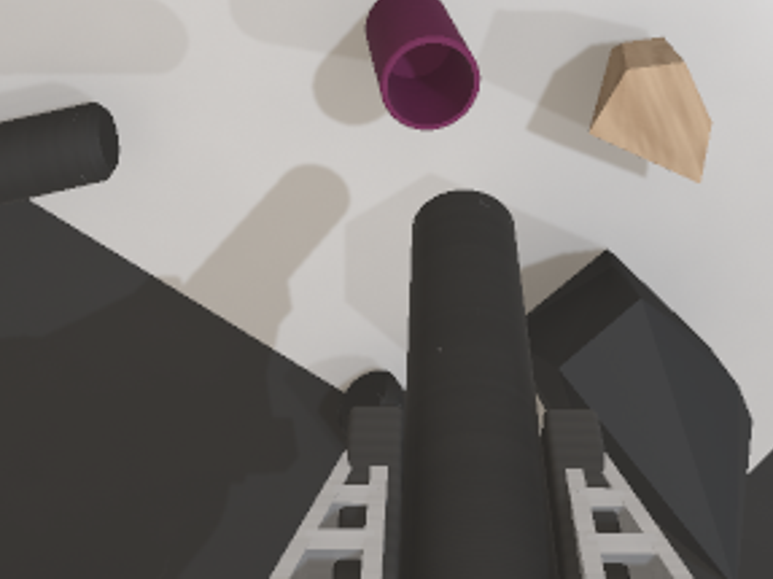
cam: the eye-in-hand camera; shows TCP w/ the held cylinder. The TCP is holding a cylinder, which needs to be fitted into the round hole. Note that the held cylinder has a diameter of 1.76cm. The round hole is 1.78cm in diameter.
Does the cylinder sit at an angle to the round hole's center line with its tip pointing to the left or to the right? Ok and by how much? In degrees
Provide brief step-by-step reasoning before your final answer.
Tip at [463, 222]
50 mm back along its center line: [476, 536]
If it were straight, that would be at [555, 478]
The difference has a component of 95.7 px to the left
At about 8.89 px/mm, that's 95.7 / 8.89 = 10.8 mm
Its tail end leans asin(10.8 / 50) = 12° that way, so its tip points to the right
Answer: Right, 12 degrees
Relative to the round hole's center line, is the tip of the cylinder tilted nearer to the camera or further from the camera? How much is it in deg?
Nearer, 6 degrees
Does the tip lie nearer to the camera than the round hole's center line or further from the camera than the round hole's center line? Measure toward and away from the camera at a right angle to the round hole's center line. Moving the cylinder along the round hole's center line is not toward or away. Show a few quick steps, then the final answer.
Tip at [463, 222], round hole at [431, 84]
Gap along the axis ≈ 27.2 mm
Pushed straight in, it lands at [435, 145]
Its miss has a component of 58.3 px further from the camera
Scale that way ≈ 4.44 px/mm
Offset = 58.3 / 4.44 = 13.1 mm
Answer: Further
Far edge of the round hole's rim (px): [445, 121]
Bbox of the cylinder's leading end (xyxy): [424, 191, 501, 252]
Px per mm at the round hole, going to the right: 5.0
